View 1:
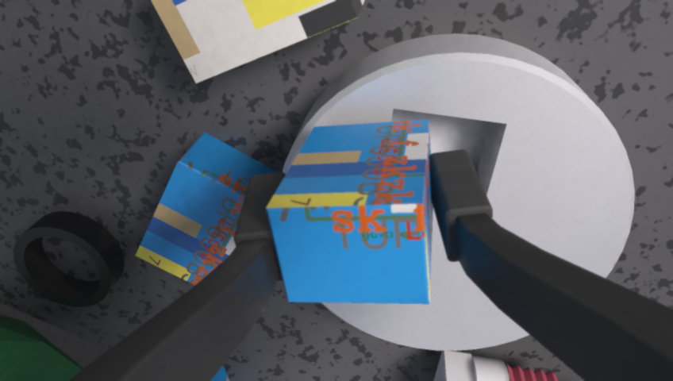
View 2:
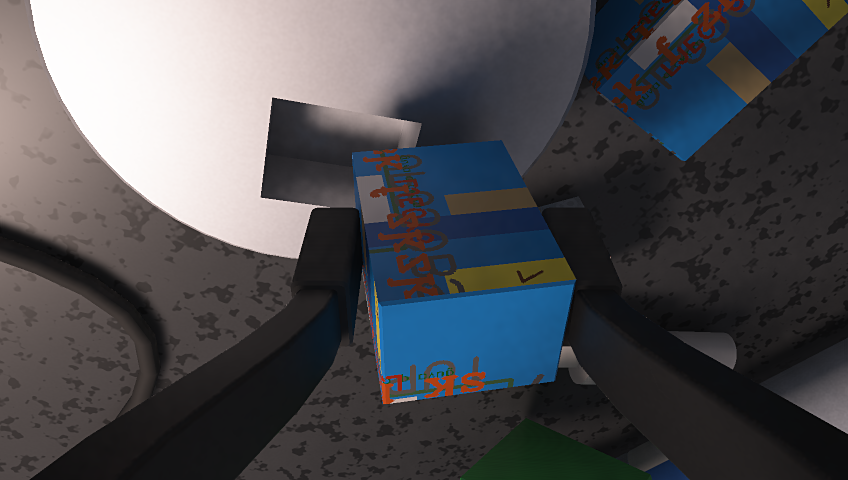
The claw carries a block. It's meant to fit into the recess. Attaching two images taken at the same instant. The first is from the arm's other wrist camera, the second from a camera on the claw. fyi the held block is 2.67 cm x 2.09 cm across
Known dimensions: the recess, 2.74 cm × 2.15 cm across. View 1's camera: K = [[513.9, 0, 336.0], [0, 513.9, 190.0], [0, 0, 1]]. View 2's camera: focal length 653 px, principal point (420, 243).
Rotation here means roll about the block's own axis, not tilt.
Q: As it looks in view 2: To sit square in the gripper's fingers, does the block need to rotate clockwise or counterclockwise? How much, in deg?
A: 0°
